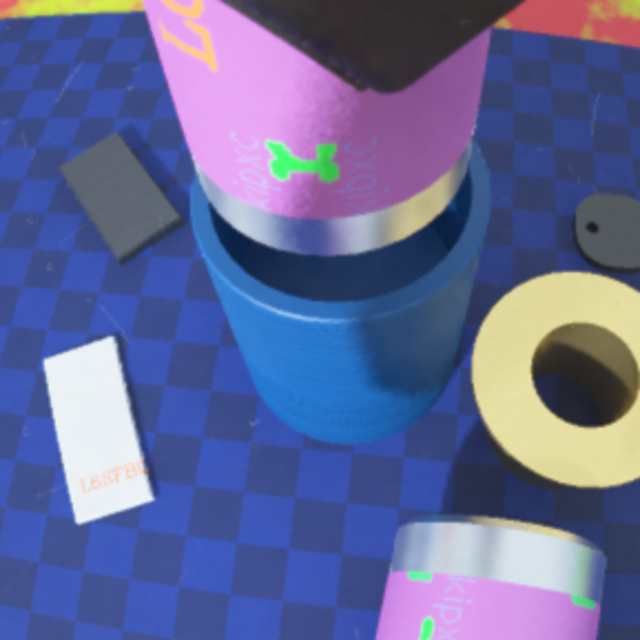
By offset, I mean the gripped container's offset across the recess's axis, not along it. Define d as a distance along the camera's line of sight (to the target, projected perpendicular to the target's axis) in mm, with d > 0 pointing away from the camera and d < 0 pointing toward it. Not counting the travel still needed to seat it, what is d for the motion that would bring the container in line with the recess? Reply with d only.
1.1

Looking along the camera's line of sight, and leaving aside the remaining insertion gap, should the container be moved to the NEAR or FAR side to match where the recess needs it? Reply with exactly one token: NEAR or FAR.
FAR

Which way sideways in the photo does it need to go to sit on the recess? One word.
right

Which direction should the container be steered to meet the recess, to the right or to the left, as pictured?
It should be steered to the right.
